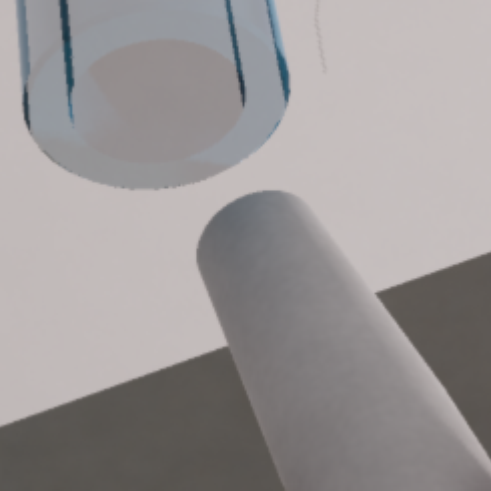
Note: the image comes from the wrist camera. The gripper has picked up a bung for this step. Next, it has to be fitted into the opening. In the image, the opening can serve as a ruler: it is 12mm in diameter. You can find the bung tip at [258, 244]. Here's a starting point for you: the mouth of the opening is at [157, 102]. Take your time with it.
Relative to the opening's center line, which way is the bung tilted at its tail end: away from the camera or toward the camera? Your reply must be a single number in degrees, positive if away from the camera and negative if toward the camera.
-11

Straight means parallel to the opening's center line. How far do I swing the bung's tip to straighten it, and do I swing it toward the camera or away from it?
11°, toward the camera

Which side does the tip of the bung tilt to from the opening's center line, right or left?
left

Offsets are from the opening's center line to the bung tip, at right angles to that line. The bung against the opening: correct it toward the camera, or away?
toward the camera

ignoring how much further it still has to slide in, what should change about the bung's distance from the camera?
make it closer

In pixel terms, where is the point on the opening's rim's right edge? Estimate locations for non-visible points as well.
[245, 89]

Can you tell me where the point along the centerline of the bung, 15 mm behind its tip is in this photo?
[333, 381]

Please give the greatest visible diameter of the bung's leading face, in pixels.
129

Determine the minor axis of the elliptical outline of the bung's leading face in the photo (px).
98

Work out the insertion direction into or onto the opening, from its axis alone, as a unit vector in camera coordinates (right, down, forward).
[-0.08, -0.66, 0.75]

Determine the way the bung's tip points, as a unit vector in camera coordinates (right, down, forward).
[-0.27, -0.46, 0.85]

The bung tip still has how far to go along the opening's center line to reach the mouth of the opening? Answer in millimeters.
3.7 mm

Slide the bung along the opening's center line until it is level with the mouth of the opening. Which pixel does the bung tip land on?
[251, 204]

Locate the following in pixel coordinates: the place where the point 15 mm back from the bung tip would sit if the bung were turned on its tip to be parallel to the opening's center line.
[288, 423]

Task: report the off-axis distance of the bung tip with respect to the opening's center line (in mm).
12.8
